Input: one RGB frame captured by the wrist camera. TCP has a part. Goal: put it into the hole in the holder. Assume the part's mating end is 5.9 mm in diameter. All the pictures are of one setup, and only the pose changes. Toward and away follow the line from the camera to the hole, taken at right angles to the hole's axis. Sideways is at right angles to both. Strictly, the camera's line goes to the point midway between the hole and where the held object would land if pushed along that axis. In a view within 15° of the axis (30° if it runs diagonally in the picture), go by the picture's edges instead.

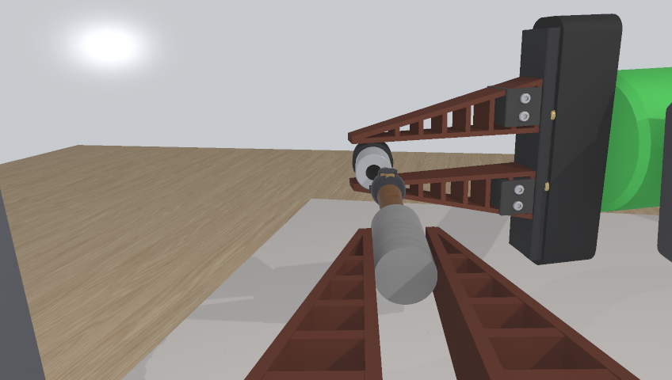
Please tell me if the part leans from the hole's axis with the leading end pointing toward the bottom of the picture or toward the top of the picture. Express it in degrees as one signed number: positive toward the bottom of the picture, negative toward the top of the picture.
0
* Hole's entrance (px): (373, 172)
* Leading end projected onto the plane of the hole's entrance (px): (384, 171)
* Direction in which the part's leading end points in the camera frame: [0.05, -0.29, 0.96]

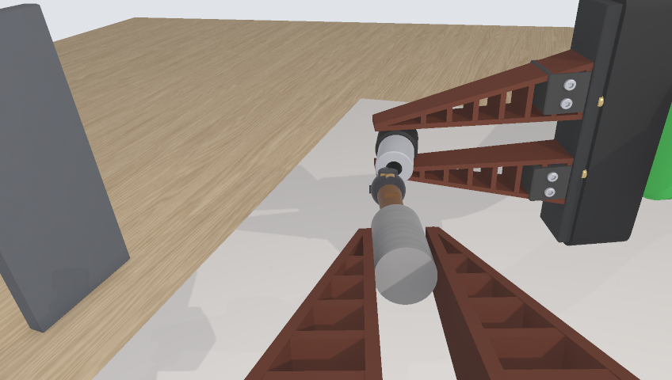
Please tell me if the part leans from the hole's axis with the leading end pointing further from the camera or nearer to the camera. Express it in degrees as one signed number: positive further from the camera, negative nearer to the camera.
16
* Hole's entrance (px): (393, 168)
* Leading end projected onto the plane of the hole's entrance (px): (385, 172)
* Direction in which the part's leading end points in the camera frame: [0.05, -0.29, 0.96]

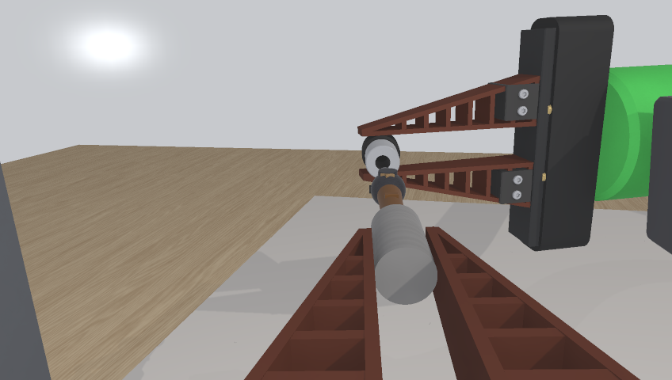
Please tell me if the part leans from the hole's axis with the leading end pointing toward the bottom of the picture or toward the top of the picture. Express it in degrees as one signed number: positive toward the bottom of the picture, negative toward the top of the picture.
0
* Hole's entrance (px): (382, 162)
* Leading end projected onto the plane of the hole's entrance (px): (382, 162)
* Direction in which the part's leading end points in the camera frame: [0.05, -0.29, 0.96]

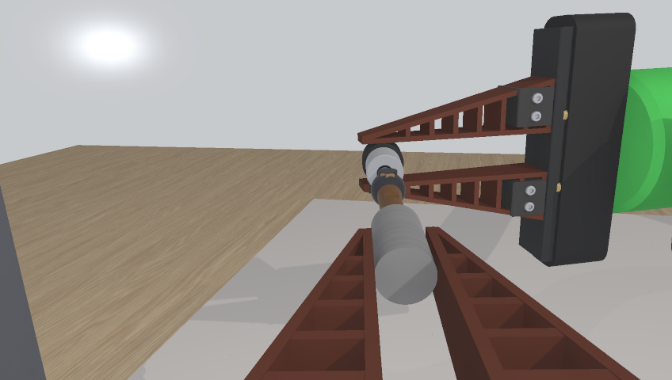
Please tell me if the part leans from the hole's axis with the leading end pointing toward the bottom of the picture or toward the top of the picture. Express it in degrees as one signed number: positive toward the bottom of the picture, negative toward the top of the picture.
0
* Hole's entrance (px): (384, 173)
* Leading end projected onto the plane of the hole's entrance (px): (384, 173)
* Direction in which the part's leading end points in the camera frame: [0.05, -0.29, 0.96]

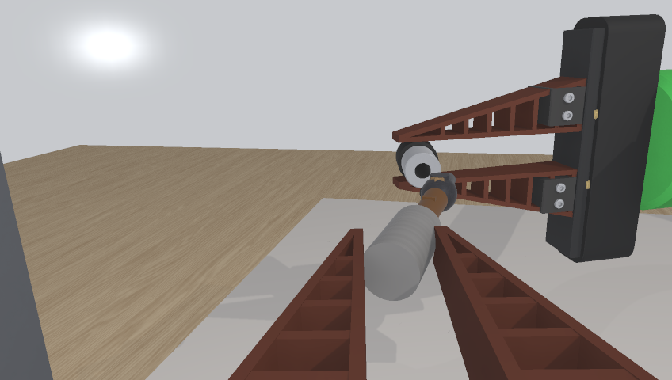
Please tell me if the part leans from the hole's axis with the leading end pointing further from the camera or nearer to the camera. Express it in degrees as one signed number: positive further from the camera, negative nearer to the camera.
11
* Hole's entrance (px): (422, 170)
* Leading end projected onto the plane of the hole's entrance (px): (443, 172)
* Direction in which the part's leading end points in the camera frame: [0.36, -0.25, 0.90]

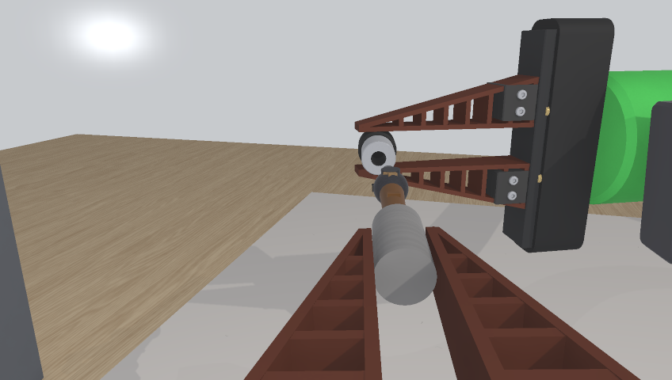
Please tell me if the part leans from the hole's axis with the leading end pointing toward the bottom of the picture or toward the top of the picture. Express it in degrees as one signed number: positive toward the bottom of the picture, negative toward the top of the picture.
0
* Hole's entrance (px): (378, 158)
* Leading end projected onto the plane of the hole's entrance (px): (385, 160)
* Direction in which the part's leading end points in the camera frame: [0.06, -0.30, 0.95]

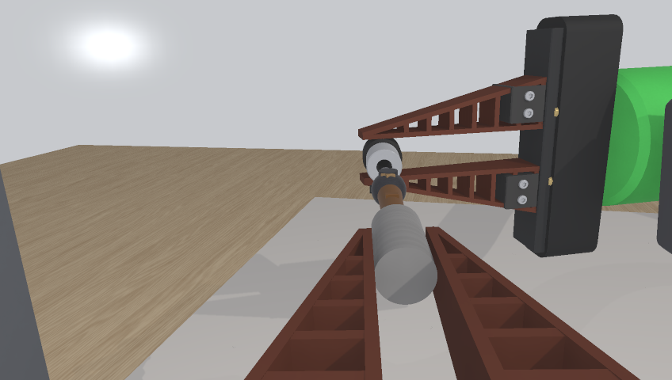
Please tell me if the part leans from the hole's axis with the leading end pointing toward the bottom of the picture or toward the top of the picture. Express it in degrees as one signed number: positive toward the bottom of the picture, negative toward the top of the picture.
0
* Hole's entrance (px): (384, 167)
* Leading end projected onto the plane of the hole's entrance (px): (384, 166)
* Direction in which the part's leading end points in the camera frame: [0.05, -0.29, 0.96]

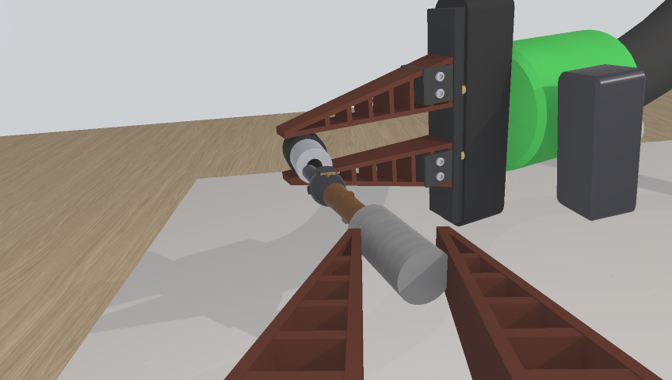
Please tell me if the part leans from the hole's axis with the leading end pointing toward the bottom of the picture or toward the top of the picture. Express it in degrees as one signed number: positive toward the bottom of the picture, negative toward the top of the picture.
2
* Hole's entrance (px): (314, 166)
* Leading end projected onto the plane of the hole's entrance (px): (305, 166)
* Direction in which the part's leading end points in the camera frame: [-0.34, -0.30, 0.89]
